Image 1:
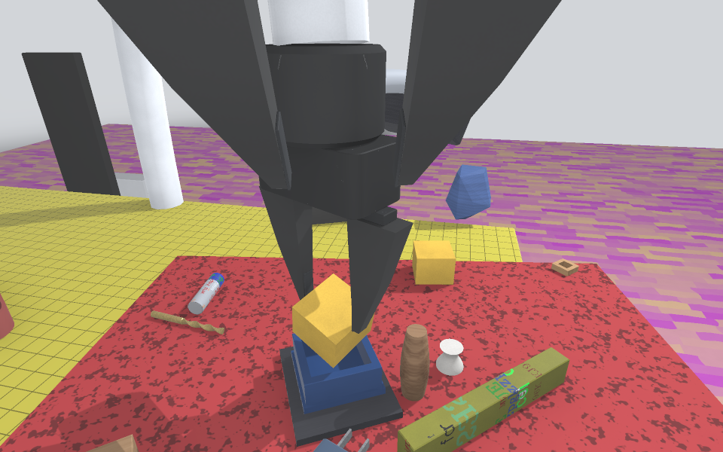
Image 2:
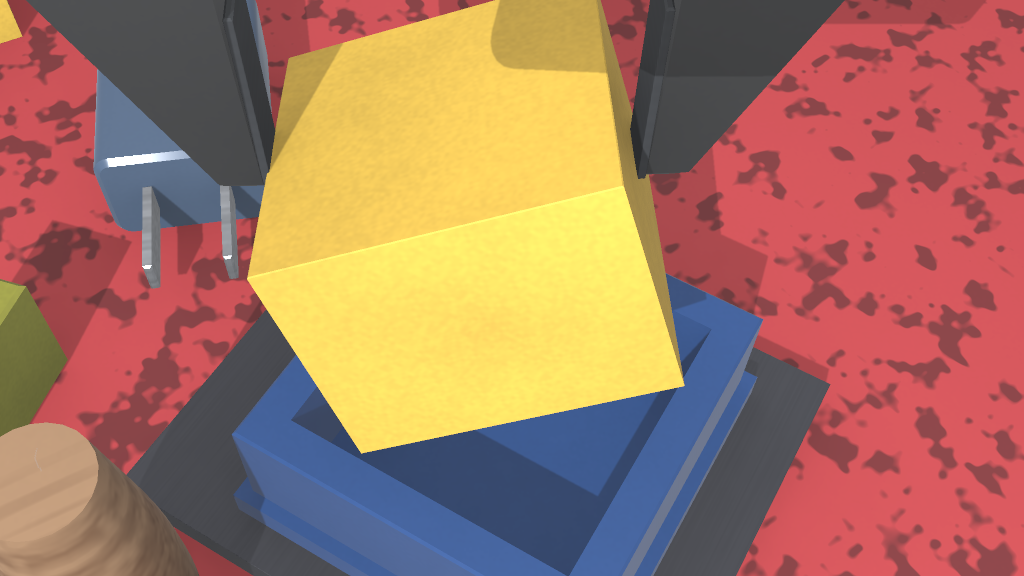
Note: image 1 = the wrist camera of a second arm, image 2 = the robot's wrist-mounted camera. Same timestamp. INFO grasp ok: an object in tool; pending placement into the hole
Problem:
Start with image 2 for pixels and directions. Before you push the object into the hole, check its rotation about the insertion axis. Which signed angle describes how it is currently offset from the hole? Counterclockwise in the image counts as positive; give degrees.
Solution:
+33°
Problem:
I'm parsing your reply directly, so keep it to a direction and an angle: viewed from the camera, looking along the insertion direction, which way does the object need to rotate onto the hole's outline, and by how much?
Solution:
clockwise 33°
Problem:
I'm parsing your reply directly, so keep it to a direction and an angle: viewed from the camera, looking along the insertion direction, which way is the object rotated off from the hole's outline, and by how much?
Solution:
counterclockwise 33°
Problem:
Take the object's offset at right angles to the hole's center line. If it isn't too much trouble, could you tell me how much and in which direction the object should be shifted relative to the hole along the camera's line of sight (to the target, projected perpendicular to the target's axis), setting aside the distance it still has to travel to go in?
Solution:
1 mm toward the camera
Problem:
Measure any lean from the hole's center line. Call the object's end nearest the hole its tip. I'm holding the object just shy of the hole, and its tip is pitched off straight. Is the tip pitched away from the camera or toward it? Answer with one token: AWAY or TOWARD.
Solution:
TOWARD
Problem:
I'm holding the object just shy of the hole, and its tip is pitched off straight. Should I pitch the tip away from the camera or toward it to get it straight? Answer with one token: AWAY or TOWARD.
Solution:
AWAY
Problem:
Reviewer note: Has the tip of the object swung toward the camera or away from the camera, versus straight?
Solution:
The tip has swung 10° toward the camera.
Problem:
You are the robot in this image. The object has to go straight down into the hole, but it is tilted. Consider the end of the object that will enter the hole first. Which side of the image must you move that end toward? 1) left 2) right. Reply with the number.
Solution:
1
